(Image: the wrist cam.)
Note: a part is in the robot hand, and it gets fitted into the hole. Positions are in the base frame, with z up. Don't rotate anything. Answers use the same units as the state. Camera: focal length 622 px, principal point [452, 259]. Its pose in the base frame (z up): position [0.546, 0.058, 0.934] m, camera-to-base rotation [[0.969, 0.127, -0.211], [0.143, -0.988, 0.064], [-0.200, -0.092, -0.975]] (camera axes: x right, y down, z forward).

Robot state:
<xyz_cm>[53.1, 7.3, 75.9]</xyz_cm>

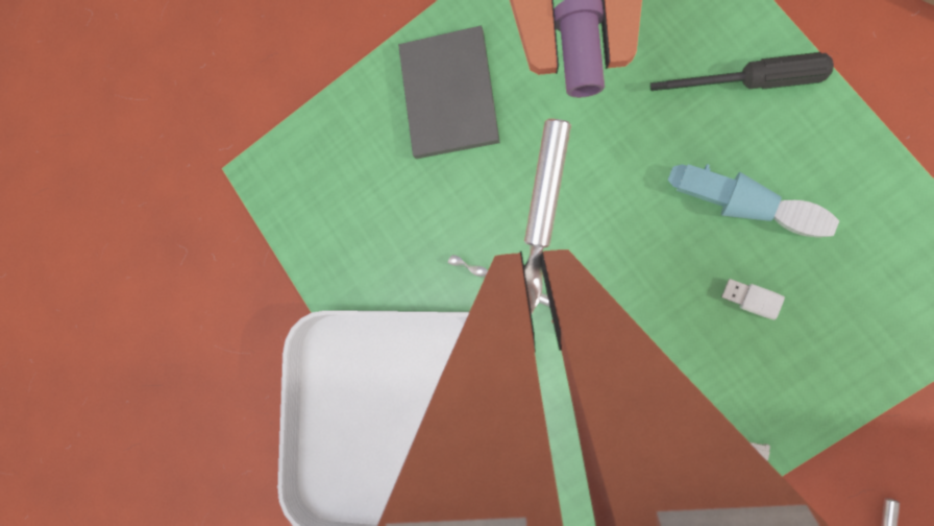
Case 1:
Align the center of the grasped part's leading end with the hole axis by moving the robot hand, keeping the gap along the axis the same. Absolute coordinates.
[53.9, 7.5, 75.6]
